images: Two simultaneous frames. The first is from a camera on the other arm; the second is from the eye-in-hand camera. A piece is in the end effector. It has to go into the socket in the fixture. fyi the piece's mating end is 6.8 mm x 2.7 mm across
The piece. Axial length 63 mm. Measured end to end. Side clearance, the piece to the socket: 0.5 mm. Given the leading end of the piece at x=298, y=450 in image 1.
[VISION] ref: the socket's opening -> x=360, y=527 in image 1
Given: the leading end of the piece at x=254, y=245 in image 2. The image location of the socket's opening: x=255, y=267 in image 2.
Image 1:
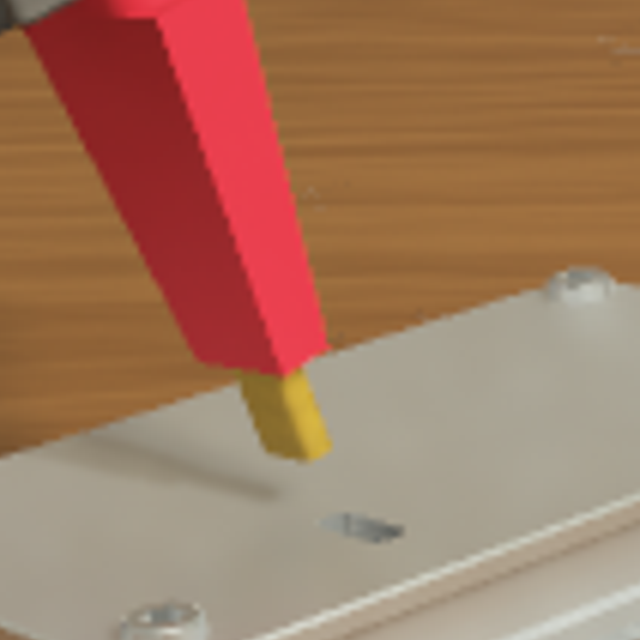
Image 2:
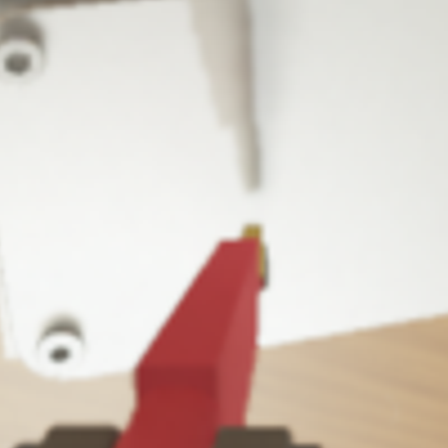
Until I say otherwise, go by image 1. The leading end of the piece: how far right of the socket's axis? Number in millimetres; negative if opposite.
-4
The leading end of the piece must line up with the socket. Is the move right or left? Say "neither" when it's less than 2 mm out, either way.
right
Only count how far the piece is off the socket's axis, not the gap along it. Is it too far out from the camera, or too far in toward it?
Too far out from the camera, 5 mm.
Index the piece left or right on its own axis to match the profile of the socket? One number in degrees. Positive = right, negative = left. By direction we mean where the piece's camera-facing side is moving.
1.7
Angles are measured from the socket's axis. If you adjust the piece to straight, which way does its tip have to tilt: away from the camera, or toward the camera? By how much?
Toward the camera, 5.1 degrees
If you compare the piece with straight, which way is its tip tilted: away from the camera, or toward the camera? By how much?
Away from the camera, 5.1 degrees
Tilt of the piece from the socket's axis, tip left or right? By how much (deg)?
right, 14.7°
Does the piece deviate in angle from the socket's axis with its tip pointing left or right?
right
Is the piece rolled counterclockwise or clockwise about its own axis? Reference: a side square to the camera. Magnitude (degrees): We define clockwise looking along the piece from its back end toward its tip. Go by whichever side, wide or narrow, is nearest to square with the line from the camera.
Can't tell exactly from this view: probably between 5.0° counterclockwise and 38.0° counterclockwise. A closer look or another angle would help.
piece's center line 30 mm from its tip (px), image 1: x=159, y=86
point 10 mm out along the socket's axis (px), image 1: x=350, y=401
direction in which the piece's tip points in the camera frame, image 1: [0.31, 0.80, 0.51]
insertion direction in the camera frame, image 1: [0.07, 0.90, 0.44]
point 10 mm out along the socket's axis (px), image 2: x=263, y=317
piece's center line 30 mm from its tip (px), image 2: x=197, y=405
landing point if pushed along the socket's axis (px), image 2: x=250, y=223
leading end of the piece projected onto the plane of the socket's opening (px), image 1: x=304, y=510
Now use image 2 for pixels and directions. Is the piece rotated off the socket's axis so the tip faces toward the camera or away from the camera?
away
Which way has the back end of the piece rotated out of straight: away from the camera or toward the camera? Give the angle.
Toward the camera, 6.3°
